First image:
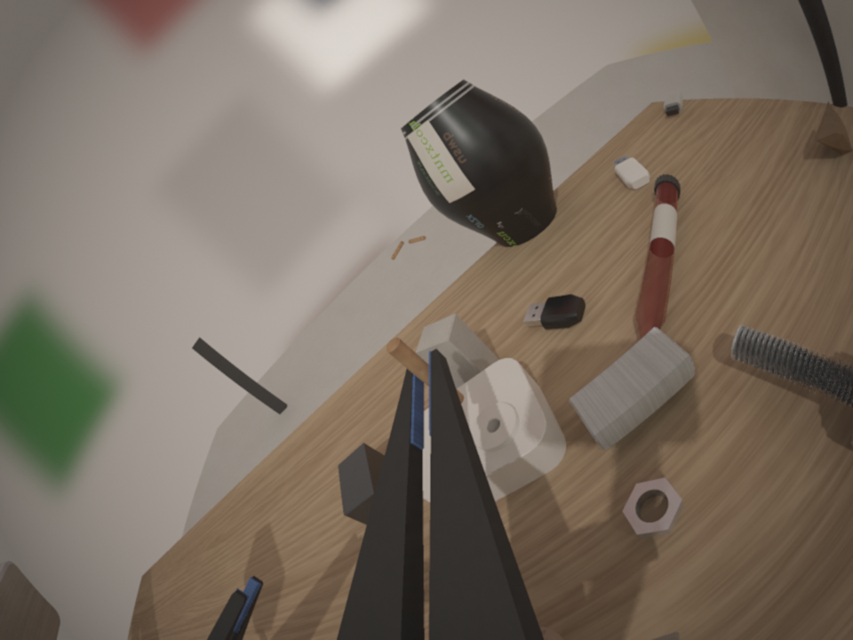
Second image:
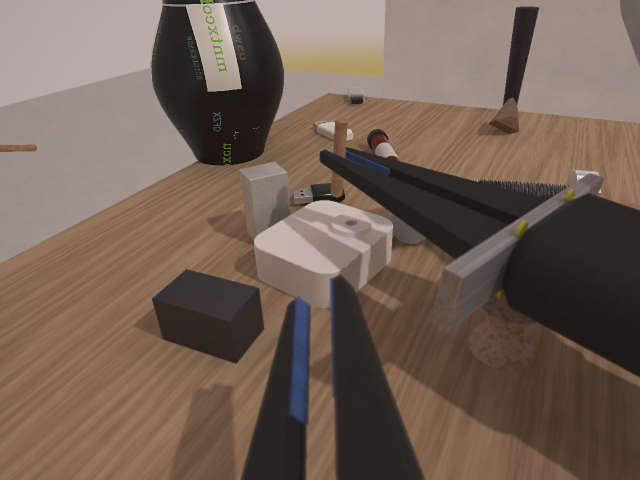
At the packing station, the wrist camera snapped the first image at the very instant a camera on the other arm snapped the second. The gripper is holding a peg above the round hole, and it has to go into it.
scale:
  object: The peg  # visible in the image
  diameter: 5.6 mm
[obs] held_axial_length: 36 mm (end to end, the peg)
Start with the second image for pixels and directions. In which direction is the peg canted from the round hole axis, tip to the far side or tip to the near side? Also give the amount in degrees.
1 degree to the far side
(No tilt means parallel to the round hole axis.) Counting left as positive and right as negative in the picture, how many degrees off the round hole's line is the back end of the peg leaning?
-4°
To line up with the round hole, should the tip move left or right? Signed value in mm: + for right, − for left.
7.0
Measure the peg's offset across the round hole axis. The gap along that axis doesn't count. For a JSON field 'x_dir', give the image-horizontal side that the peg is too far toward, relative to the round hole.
left
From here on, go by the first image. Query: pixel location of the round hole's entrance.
(492,425)
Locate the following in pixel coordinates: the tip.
(458,400)
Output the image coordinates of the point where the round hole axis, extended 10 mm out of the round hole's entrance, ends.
(477,412)
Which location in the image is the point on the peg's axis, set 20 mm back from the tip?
(424,372)
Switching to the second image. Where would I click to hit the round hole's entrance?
(351,222)
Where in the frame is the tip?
(336,195)
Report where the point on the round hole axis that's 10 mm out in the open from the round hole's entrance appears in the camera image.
(351,203)
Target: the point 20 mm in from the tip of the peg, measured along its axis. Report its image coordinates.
(339,155)
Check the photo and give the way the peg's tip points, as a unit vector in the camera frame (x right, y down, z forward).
[-0.04, 0.85, 0.53]
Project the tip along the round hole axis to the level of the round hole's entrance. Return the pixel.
(336,222)
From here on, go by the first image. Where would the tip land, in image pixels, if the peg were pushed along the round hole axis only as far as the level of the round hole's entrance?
(481,419)
